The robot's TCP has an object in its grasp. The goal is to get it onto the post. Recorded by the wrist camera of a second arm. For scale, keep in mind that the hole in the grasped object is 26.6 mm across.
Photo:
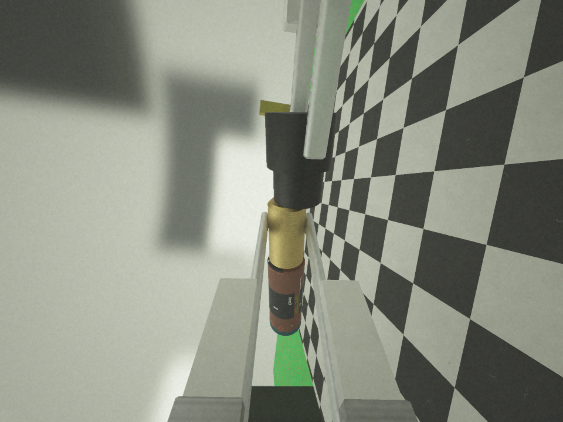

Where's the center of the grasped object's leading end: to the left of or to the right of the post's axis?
right
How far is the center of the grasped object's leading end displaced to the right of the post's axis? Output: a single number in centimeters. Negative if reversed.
0.64
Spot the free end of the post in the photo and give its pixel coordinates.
(287, 200)
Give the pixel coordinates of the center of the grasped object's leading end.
(297, 199)
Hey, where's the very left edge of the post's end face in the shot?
(270, 200)
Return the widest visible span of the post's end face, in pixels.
33 px
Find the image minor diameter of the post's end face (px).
13 px
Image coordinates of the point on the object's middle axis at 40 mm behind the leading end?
(299, 131)
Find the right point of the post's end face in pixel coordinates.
(303, 201)
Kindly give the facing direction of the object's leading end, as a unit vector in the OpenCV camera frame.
[0.00, 0.89, 0.46]
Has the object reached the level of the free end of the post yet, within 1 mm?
yes
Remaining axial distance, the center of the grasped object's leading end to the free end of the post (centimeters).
0.04 cm
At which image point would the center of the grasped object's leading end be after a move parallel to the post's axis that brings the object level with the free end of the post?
(297, 199)
